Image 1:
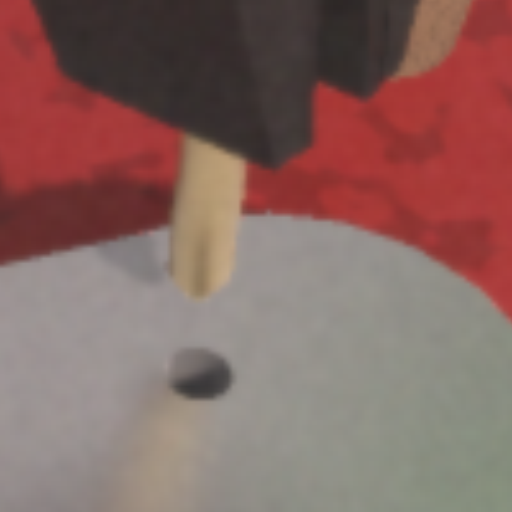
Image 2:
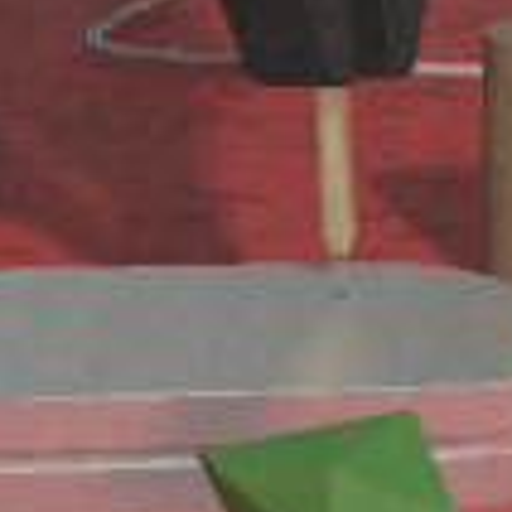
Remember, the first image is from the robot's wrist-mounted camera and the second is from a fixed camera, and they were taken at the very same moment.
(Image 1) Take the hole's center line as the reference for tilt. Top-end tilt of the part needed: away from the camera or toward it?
The top end needs tilting 6° away from the camera.
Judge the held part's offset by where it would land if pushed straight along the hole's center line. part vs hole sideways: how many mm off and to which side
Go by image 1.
1.4 mm, left
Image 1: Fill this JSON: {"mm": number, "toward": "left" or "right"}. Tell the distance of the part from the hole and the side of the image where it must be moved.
{"mm": 1.4, "toward": "right"}
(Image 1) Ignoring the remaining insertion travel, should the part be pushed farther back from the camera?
No.
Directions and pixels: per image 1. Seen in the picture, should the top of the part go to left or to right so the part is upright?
right
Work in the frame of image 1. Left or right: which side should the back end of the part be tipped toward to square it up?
Right
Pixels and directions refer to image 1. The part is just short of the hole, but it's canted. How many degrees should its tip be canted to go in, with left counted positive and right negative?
+3°
